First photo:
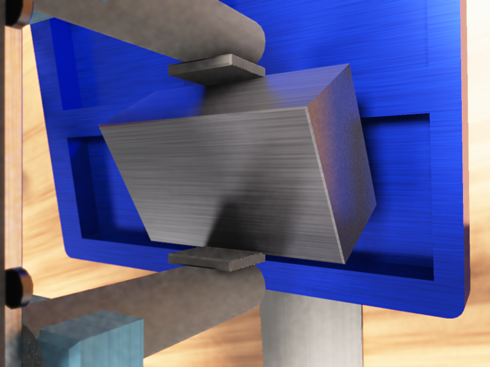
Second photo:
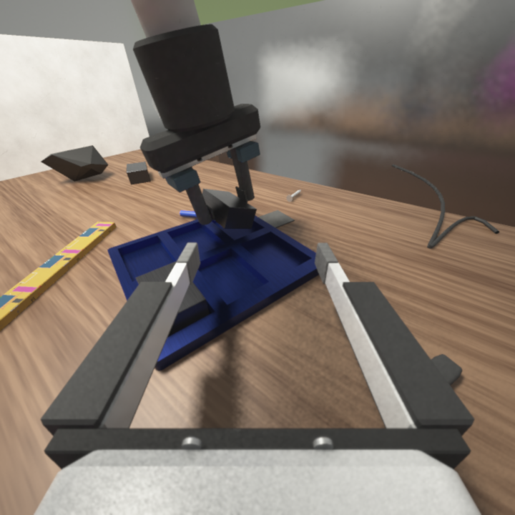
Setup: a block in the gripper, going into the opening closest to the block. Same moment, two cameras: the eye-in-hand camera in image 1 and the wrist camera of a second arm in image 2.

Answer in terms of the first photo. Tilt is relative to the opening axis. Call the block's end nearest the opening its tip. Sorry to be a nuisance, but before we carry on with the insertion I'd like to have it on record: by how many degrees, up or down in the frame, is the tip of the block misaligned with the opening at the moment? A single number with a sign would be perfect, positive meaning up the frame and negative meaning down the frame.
+19.3°
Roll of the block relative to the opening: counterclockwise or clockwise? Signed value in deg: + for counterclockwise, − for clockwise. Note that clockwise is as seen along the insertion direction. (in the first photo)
0.5
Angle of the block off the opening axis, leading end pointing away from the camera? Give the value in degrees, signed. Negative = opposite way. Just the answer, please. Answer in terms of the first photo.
-7.7
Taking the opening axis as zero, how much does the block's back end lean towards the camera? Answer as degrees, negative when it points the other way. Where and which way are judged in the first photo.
-7.7
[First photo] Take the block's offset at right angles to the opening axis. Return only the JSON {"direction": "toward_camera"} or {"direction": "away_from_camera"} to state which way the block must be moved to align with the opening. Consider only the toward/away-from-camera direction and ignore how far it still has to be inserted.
{"direction": "toward_camera"}
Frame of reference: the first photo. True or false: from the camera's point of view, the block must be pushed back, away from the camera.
False
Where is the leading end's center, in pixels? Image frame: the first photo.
[258, 142]
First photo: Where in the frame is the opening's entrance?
[312, 195]
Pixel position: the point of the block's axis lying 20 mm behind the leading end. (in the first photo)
[219, 180]
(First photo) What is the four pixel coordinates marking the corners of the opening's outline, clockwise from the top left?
[215, 127], [429, 112], [433, 281], [227, 256]
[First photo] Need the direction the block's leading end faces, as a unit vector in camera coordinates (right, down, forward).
[0.50, -0.51, 0.70]
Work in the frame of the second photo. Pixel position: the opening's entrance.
[235, 222]
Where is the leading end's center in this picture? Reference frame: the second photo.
[224, 218]
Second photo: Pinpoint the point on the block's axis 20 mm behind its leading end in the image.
[228, 201]
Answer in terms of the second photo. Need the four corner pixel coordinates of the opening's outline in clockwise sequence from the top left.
[207, 218], [236, 208], [264, 227], [234, 240]
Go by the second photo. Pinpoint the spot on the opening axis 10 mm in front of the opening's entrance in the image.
[234, 215]
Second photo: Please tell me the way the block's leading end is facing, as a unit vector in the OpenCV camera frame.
[-0.28, 0.86, 0.43]
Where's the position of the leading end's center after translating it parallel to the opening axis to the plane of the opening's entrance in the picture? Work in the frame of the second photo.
[226, 229]
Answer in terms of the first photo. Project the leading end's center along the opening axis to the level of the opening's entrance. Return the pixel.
[285, 137]
